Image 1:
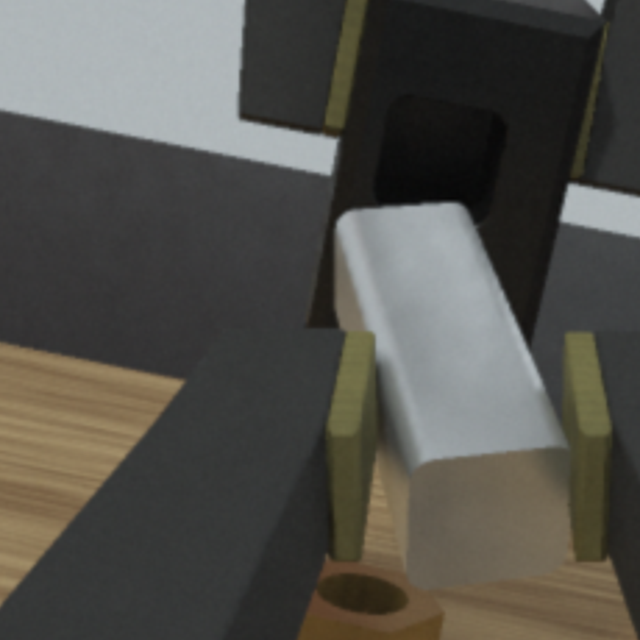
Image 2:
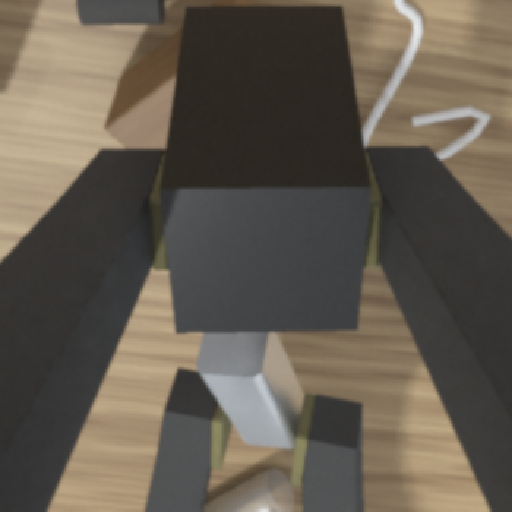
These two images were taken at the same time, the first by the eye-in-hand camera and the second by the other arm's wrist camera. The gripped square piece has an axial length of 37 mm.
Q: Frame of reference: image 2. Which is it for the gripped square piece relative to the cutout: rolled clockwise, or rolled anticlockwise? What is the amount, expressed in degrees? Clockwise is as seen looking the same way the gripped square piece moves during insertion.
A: anticlockwise, 12°
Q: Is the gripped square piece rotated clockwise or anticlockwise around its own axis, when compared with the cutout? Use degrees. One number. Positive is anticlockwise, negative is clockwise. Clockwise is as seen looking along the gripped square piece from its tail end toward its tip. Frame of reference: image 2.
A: +12
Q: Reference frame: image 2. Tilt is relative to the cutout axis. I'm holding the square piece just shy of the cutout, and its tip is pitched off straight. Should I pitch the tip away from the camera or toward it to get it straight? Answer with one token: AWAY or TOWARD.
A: AWAY
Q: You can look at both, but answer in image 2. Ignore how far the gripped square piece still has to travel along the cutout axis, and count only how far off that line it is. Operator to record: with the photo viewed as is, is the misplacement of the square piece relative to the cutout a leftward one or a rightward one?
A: Leftward
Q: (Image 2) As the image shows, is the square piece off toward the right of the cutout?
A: No
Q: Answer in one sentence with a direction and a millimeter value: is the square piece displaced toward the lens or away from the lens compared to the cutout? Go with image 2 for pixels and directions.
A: It is displaced 4 mm away from the lens.
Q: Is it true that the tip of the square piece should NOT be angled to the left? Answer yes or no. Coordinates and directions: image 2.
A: yes
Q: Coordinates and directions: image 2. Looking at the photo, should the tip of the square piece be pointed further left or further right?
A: It should be pointed further right.
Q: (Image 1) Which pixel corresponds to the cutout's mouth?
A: (440, 162)
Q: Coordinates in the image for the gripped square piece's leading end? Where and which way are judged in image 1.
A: (402, 264)
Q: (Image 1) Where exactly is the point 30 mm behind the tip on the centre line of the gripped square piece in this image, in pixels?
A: (470, 461)
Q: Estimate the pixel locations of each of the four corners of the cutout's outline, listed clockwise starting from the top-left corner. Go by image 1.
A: (393, 93), (511, 116), (486, 230), (370, 208)
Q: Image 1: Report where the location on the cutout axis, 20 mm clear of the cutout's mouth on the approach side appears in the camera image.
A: (448, 210)
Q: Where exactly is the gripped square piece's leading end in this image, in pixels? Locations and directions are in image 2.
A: (233, 343)
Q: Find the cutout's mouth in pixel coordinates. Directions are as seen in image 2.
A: (253, 246)
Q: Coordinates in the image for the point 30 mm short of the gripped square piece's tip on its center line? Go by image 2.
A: (267, 404)
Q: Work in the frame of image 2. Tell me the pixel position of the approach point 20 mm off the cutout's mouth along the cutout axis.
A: (255, 326)
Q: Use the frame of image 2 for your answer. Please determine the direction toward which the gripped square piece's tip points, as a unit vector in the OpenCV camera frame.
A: [-0.19, -0.64, -0.75]
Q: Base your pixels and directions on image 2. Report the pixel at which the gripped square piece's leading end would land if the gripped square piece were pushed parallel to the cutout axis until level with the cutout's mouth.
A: (228, 230)
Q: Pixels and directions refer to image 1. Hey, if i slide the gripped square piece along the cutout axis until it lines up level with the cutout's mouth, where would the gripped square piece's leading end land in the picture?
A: (397, 186)
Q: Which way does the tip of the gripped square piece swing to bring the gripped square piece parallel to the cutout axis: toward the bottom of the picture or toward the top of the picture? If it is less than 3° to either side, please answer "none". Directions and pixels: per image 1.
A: down
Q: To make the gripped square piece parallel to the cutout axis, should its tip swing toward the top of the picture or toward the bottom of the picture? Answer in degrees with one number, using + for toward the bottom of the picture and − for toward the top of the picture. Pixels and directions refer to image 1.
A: +14
